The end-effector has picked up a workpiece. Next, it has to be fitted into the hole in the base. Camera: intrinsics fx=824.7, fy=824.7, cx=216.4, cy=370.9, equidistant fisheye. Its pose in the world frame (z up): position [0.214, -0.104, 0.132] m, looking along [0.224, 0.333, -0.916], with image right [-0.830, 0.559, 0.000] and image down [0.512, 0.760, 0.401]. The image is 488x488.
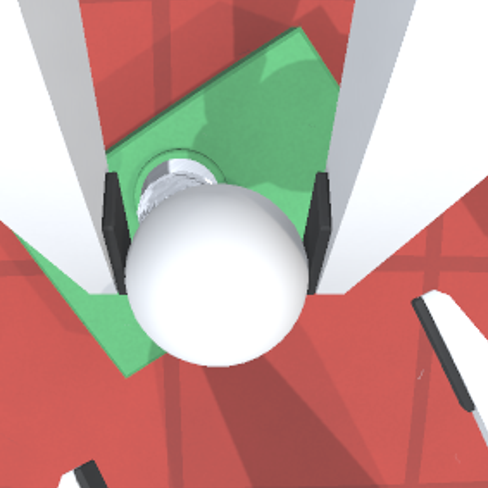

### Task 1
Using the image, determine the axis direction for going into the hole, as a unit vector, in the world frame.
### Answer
[0.00, 0.00, -1.00]

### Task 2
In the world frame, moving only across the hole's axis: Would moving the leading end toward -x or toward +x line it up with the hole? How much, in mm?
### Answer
+x, 1.7 mm

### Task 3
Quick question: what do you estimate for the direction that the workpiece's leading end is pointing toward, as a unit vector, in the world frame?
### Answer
[0.13, -0.16, -0.98]

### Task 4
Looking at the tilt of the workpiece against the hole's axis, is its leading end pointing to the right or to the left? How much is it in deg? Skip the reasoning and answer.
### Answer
left, 11 degrees

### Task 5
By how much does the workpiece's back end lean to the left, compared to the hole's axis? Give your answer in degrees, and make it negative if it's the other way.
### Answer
-11

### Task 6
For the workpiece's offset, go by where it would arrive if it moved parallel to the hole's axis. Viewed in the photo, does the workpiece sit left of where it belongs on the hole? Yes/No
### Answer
No

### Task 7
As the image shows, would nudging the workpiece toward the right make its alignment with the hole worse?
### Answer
Yes

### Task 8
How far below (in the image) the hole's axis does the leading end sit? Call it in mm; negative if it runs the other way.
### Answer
-1.7

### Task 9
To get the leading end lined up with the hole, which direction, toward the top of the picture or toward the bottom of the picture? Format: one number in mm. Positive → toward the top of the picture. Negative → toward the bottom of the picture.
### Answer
-1.7

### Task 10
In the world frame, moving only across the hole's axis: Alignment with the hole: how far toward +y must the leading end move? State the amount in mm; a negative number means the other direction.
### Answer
0.9

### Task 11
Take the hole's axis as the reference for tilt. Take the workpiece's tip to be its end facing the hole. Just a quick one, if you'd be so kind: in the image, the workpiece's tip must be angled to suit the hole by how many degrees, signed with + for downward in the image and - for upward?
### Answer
+3°

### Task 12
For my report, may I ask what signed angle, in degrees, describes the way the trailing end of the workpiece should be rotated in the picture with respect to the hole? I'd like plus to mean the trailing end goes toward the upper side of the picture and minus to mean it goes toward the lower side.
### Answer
+3°

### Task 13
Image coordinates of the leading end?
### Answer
[180, 212]

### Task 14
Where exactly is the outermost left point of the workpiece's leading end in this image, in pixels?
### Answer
[138, 215]

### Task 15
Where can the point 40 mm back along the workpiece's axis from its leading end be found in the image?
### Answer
[236, 308]

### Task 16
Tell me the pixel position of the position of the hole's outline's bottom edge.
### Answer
[180, 235]

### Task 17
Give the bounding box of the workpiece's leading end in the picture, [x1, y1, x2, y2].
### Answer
[138, 171, 222, 252]

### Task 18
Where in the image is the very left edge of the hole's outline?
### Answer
[140, 197]

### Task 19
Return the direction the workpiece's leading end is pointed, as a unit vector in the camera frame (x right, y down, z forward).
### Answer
[-0.20, -0.45, 0.87]

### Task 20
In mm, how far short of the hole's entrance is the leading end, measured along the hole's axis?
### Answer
Can't tell exactly when looking along the axis: roughly 16 to 32 mm. A side view would help.

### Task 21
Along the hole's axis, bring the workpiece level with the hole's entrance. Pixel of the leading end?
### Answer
[185, 188]
